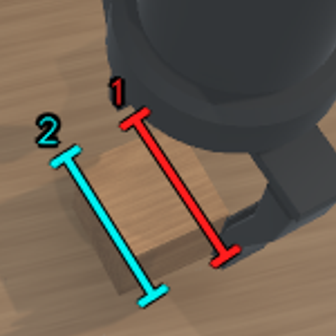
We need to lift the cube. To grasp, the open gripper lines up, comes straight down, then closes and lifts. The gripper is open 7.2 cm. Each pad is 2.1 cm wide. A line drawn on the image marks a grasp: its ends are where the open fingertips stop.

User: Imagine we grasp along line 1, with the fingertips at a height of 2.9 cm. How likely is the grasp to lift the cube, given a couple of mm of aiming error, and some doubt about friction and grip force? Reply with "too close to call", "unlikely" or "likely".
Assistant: likely
